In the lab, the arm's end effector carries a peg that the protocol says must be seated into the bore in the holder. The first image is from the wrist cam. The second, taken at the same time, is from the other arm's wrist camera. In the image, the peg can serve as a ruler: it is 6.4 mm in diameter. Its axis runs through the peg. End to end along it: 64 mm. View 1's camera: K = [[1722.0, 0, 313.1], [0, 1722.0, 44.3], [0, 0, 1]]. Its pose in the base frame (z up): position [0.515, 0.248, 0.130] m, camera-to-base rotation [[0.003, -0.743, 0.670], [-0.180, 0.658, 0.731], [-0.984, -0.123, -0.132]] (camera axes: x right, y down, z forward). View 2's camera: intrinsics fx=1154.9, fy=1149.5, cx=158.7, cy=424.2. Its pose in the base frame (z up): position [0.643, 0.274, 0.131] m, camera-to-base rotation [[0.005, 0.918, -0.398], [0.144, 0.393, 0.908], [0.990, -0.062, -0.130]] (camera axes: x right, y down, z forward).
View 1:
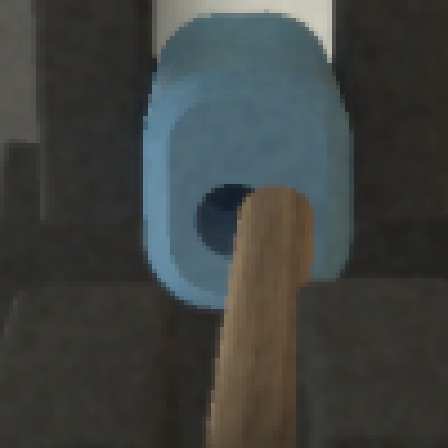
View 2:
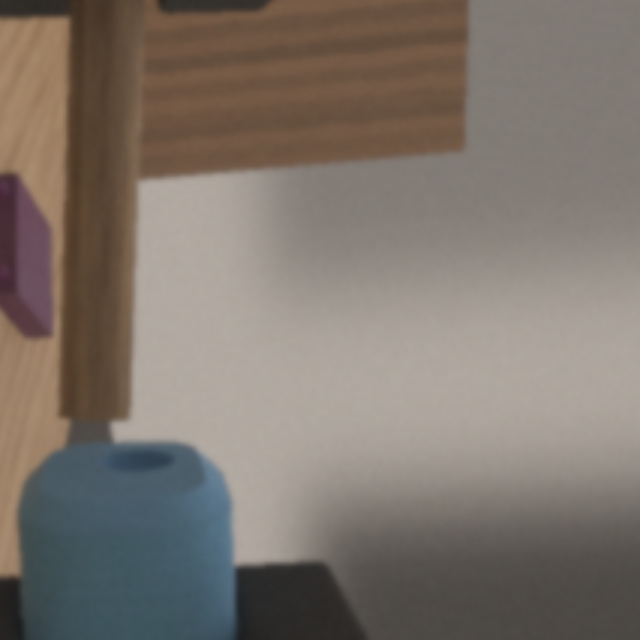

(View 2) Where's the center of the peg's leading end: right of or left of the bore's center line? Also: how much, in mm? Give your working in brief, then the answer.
Tip at (94, 418), bore at (137, 460)
Gap along the axis ≈ 4.3 mm
Pushed straight in, it lands at (96, 466)
Its miss has a component of 41.3 px left
Scale that way ≈ 11.22 px/mm
Offset = 41.3 / 11.22 = 3.7 mm
=> 3.7 mm left
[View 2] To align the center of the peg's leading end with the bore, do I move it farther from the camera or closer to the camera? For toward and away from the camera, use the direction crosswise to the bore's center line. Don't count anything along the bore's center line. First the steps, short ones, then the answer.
View 2: tip at (94, 418), bore at (137, 460)
View 1: tip at (276, 219), bore at (233, 220)
Let g be the gap along the axis, d the offset away from view 2's camera, and s the offset to the right in view 2
s ≈ -3.7 mm
In view 2 it looks 3.8 mm out along the axis: 0.96 g + 0.28 d + 0.01 s = 3.8
In view 1 it looks -0.1 mm out along the axis: 0.28 g + 0.96 d + 0.01 s = -0.1
Solving: g = 4.4 mm, d = -1.3 mm
=> farther
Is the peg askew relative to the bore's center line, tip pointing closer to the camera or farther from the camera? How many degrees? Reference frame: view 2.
10 degrees closer
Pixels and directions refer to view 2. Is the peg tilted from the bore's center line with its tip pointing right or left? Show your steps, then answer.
Tip at (94, 418)
30 mm back along its center line: (104, 72)
If it were straight, that would be at (76, 62)
The difference has a component of 27.2 px right
At about 11.98 px/mm, that's 27.2 / 11.98 = 2.3 mm
Its tail end leans asin(2.3 / 30) = 4° that way, so its tip points left
=> left
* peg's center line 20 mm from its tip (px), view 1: (264, 339)
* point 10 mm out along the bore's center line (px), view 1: (234, 254)
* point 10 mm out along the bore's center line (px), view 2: (133, 351)
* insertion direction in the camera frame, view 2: [0.03, 0.97, 0.25]
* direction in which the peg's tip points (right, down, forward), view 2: [-0.03, 1.00, 0.07]
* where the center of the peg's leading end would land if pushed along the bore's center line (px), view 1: (275, 205)
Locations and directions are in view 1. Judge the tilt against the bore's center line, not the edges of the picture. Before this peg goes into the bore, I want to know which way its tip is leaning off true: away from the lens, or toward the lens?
Toward the lens
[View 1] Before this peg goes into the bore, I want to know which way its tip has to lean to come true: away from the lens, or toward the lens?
Away from the lens
